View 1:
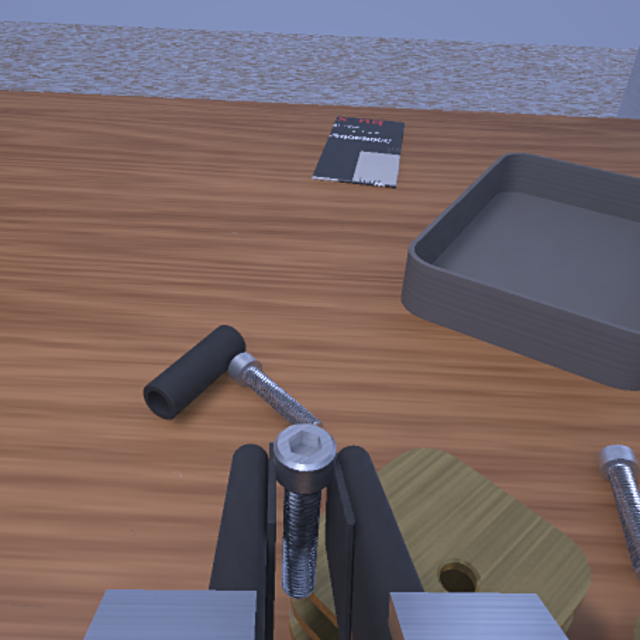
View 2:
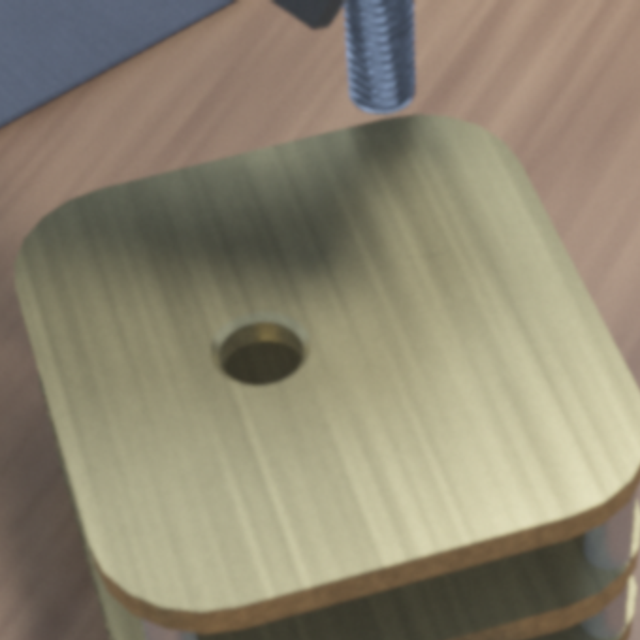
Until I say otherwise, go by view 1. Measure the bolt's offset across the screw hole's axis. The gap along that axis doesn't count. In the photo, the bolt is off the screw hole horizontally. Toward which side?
The left side

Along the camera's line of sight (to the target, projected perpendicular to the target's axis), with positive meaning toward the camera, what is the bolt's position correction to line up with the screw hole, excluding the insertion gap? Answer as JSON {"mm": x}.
{"mm": -15}
